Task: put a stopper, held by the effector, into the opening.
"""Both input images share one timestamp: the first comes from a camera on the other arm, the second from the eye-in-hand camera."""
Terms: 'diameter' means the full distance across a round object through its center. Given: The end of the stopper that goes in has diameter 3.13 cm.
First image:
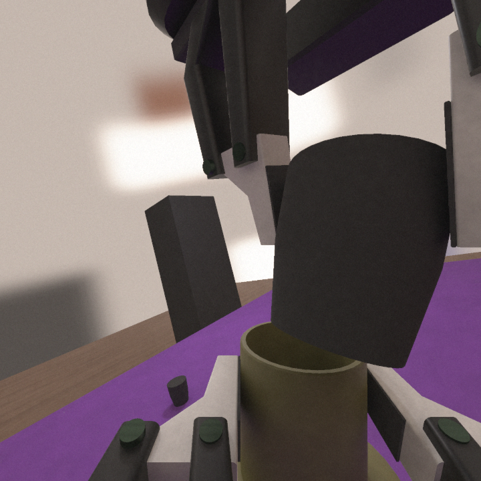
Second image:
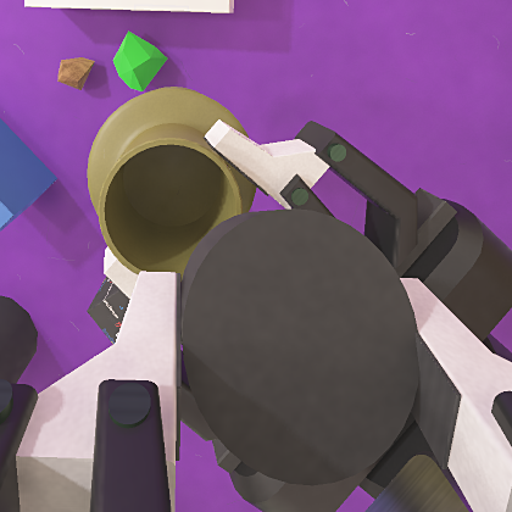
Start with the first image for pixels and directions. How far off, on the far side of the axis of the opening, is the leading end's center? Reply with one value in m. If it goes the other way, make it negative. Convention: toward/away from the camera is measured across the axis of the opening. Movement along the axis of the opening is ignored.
-0.0195
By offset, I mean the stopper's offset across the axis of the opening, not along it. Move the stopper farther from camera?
Yes
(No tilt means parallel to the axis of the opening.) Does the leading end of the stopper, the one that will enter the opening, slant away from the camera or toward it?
toward
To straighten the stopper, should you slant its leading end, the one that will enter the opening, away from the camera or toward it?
away
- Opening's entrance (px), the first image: [299, 339]
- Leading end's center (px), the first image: [330, 337]
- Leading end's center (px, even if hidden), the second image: [244, 283]
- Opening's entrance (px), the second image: [170, 210]
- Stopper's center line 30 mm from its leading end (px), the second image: [290, 324]
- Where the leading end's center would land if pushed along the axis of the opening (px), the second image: [237, 264]
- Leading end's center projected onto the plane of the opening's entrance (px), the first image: [330, 383]
